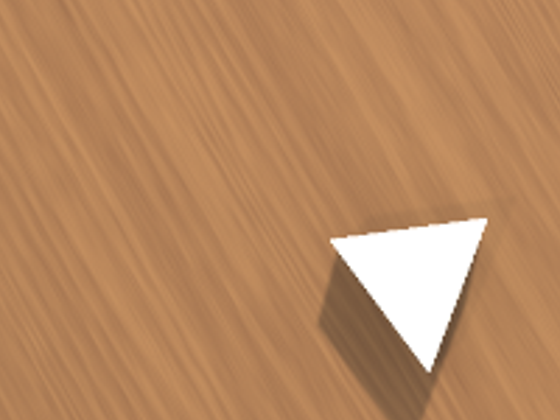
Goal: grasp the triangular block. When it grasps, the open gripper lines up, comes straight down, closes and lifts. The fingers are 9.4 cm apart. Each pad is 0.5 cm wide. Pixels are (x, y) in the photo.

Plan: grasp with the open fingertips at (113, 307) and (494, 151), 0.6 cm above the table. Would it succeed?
No.
